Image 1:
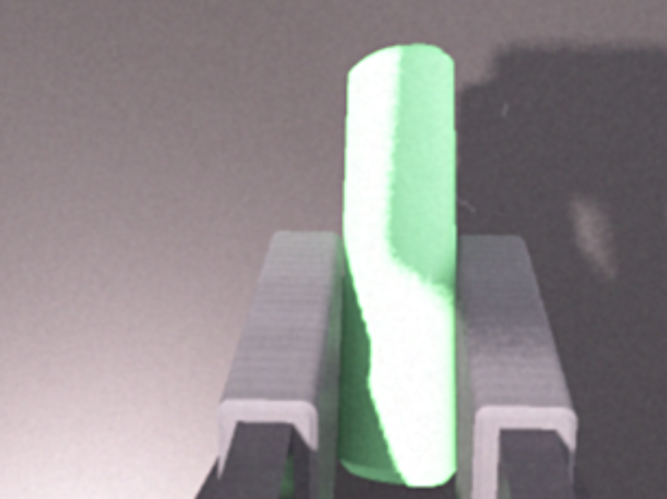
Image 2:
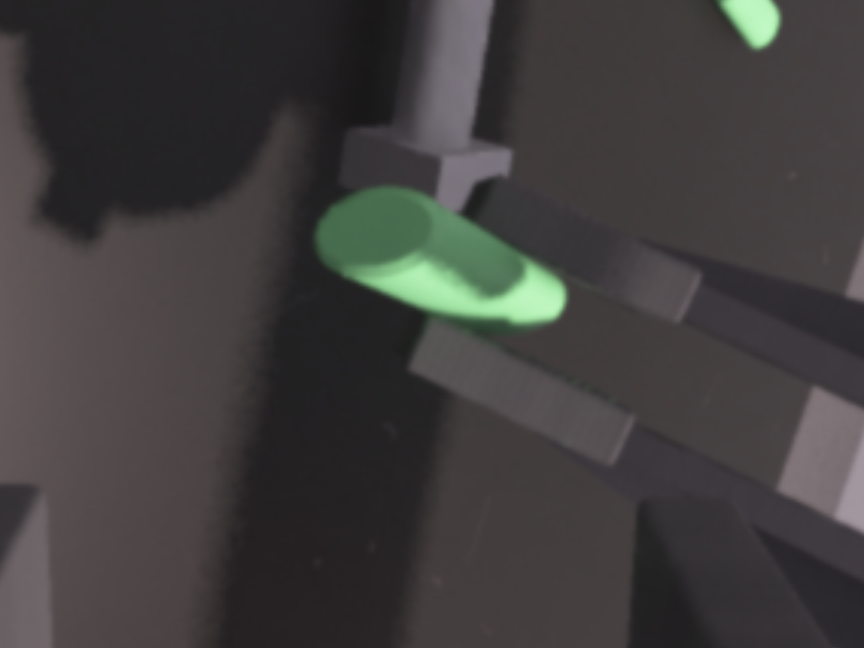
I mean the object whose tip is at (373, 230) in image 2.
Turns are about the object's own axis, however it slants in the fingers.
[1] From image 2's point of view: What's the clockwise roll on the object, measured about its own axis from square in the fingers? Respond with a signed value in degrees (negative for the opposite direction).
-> -27

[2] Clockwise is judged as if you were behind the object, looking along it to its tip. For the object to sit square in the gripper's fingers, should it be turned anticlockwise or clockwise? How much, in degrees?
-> anticlockwise, 27 degrees
